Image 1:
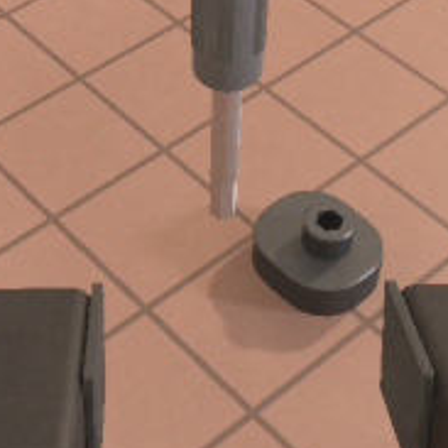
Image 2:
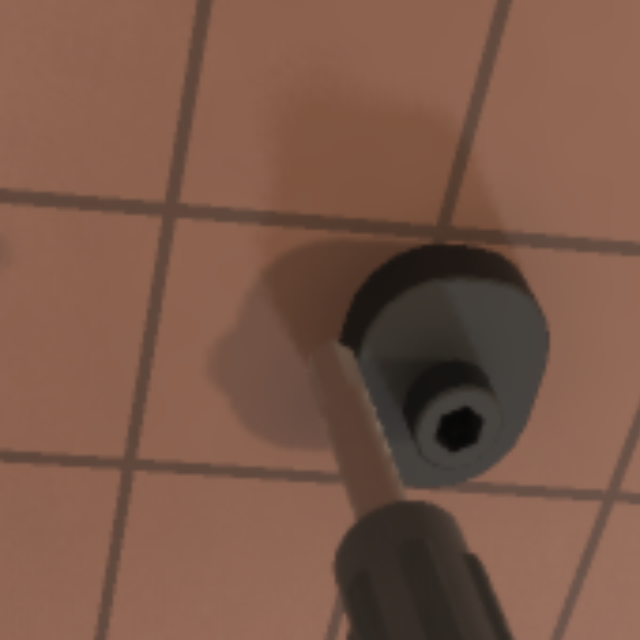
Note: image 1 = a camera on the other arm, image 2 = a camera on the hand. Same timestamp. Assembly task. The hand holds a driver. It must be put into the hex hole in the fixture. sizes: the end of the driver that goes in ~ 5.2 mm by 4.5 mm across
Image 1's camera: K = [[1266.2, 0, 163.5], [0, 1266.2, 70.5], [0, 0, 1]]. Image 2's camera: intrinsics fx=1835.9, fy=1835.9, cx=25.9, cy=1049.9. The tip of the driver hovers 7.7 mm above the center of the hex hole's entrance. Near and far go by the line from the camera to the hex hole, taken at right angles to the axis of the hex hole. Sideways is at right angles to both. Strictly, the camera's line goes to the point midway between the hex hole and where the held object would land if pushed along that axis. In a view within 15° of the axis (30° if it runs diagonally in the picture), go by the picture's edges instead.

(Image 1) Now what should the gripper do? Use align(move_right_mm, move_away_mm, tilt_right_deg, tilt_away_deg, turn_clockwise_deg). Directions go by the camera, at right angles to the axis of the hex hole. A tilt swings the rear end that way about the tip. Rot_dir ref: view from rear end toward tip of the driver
align(20.7, 6.9, 0, 0, 8)
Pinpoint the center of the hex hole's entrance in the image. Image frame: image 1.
(329, 220)
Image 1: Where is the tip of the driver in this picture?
(222, 211)
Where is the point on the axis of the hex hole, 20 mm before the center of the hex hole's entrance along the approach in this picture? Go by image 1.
(338, 150)
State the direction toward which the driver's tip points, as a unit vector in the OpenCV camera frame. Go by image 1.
[0.01, 0.73, 0.68]
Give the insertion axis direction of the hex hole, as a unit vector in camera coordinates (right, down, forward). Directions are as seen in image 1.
[0.01, 0.73, 0.68]
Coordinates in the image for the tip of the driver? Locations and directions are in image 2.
(329, 361)
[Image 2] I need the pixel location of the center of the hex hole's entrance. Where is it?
(459, 429)
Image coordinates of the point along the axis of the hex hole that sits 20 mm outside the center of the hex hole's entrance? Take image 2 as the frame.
(500, 525)
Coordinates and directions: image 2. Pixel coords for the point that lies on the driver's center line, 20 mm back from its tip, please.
(364, 460)
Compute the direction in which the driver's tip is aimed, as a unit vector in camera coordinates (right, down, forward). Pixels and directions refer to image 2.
[-0.06, -0.74, 0.67]
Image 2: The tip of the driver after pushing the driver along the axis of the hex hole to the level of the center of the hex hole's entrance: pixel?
(317, 327)
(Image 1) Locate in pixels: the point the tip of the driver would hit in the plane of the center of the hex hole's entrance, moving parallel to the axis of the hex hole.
(221, 237)
